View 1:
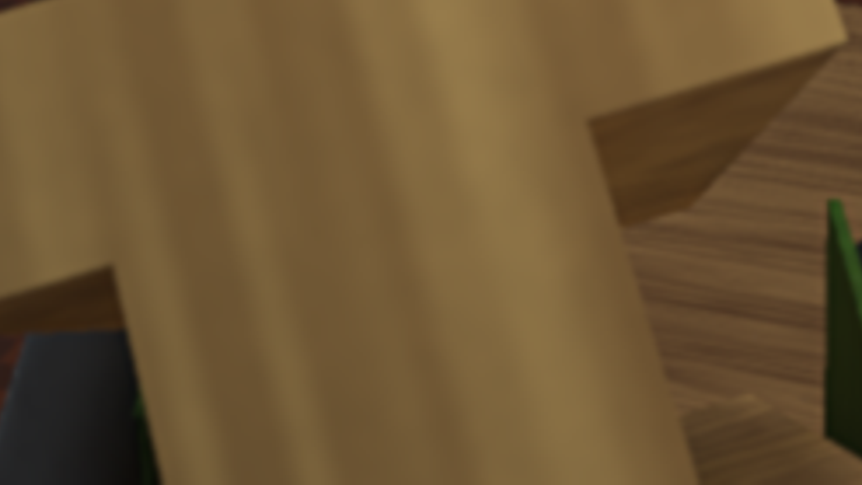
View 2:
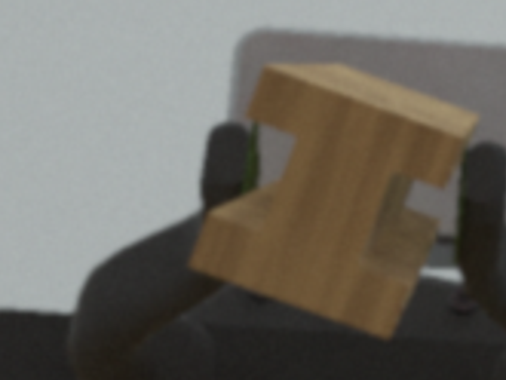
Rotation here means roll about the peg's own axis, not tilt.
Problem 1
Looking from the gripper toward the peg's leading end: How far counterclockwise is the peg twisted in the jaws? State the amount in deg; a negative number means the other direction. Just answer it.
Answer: 15
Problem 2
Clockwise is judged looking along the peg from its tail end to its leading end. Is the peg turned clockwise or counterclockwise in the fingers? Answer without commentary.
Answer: counterclockwise
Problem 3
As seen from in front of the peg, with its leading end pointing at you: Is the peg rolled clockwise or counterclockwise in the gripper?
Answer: clockwise
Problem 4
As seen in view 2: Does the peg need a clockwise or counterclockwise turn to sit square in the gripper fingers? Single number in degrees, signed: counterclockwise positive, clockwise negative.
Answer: 15
